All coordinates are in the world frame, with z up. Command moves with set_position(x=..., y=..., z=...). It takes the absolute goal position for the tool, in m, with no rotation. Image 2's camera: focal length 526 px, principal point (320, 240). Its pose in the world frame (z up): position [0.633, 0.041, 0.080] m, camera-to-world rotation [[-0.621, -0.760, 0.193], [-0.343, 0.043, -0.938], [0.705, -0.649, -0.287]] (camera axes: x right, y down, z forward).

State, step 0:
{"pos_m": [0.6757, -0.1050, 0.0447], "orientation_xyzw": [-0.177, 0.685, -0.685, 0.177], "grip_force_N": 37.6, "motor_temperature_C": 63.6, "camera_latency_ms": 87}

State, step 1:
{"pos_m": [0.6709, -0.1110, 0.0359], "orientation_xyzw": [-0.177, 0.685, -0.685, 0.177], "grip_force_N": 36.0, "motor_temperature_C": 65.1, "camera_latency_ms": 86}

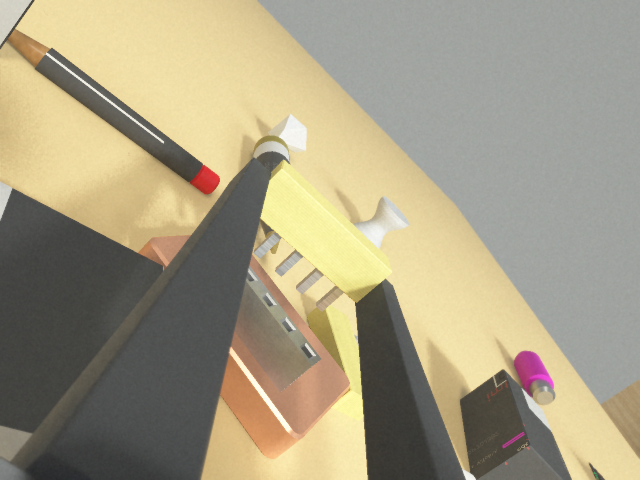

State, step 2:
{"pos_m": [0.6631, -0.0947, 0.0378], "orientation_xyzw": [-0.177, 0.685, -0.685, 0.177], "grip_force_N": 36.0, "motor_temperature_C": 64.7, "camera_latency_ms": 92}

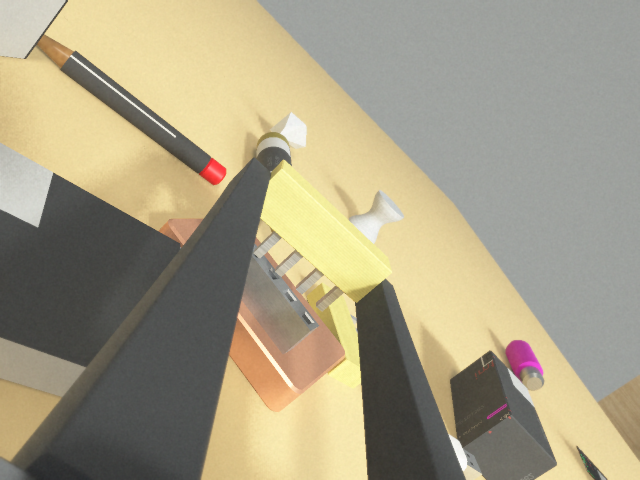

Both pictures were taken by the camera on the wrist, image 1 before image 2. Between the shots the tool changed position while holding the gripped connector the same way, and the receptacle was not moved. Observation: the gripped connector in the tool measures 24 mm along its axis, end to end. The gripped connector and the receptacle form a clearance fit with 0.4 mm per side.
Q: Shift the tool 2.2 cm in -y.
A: set_position(x=0.6631, y=-0.1167, z=0.0378)
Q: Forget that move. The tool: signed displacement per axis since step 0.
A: [-0.0126, 0.0103, -0.0069]
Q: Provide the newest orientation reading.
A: [-0.177, 0.685, -0.685, 0.177]
